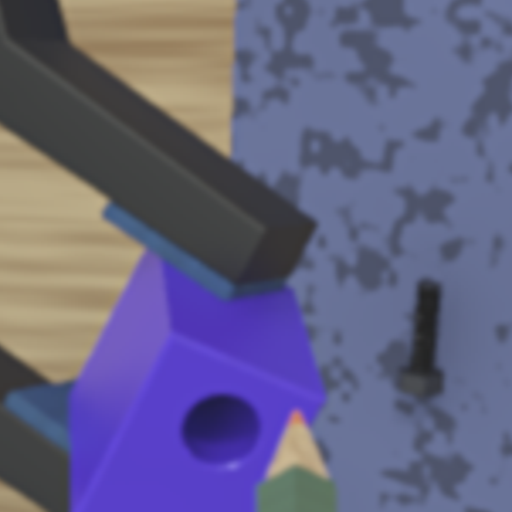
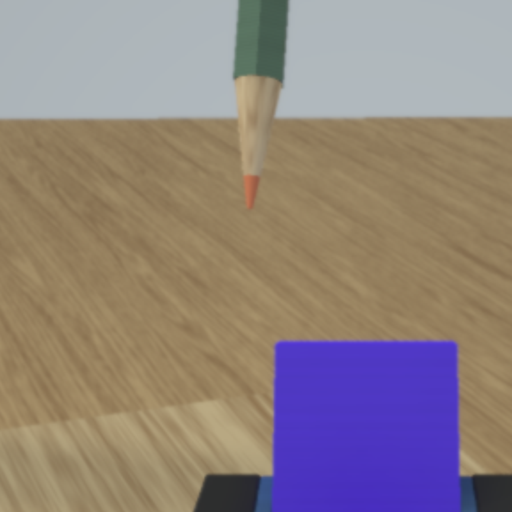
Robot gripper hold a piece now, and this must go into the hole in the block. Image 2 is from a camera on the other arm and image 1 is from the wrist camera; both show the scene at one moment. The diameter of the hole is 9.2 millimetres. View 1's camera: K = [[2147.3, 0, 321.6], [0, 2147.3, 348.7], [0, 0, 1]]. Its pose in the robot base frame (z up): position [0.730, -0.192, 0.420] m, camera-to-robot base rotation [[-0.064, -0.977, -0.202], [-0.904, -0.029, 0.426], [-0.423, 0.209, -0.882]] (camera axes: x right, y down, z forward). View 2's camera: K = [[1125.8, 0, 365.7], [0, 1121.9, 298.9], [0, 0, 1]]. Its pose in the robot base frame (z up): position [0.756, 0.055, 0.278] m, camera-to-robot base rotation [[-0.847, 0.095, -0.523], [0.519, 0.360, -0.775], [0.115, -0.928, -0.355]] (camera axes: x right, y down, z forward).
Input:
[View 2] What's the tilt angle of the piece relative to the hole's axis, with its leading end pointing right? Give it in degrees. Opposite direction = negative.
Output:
-2.9

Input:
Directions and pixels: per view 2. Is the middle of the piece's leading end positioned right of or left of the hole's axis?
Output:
left

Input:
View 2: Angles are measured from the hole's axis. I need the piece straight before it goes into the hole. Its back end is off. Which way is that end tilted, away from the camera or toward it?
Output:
Toward the camera.

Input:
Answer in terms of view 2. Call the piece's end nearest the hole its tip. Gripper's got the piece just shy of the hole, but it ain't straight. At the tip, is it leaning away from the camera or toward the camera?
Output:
Away

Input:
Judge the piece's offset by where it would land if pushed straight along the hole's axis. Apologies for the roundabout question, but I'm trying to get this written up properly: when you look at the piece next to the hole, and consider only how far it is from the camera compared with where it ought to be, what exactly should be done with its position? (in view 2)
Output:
Move it closer to the camera

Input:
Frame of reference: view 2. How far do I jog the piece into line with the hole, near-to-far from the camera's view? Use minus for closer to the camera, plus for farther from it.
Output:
-1 mm
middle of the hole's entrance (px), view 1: (221, 431)
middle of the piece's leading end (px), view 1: (296, 414)
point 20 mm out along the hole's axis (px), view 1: (235, 509)
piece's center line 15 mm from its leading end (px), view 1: (297, 479)
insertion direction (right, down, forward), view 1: [-0.12, -0.38, 0.92]
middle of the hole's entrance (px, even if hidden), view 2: (336, 352)
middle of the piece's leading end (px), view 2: (249, 208)
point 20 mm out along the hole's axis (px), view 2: (336, 224)
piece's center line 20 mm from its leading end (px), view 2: (258, 83)
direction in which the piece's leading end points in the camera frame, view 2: [-0.06, 0.99, -0.11]
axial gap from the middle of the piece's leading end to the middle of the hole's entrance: 23 mm
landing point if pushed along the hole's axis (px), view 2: (246, 352)
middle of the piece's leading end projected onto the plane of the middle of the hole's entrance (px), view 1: (275, 332)

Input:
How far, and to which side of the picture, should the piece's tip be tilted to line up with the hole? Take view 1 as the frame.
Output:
5.9° to the left

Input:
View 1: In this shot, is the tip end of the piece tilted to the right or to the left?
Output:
It's tilted to the right.
